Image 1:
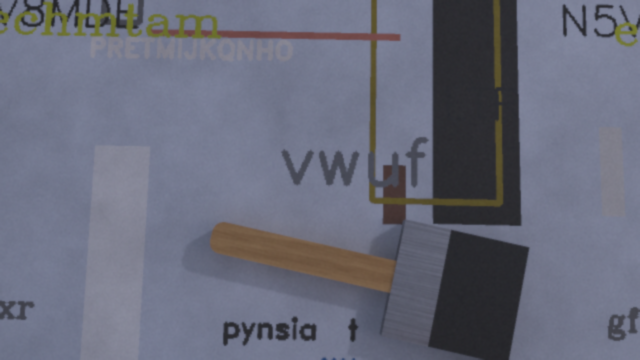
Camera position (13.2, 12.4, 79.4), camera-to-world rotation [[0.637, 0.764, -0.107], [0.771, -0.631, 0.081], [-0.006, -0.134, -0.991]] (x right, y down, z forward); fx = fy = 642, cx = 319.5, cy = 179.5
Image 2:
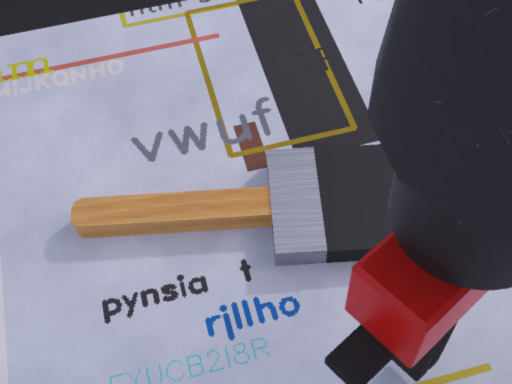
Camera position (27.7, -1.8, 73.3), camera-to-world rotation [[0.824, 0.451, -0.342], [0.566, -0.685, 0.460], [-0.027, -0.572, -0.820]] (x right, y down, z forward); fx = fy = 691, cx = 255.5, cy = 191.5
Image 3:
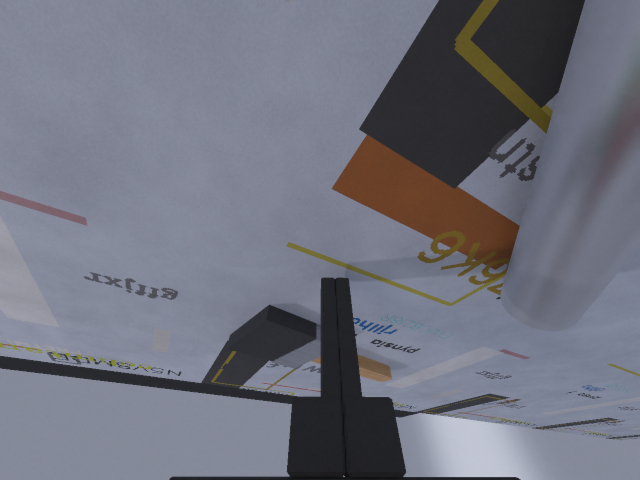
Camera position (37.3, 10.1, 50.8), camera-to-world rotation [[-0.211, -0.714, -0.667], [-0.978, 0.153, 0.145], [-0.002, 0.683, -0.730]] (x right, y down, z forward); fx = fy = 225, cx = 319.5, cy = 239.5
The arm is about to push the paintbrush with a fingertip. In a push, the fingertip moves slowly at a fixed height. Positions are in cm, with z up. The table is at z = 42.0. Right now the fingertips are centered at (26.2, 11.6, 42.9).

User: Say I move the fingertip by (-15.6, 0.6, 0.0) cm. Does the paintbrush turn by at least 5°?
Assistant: Yes

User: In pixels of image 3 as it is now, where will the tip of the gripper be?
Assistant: (353, 371)

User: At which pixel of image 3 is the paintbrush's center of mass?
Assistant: (310, 349)
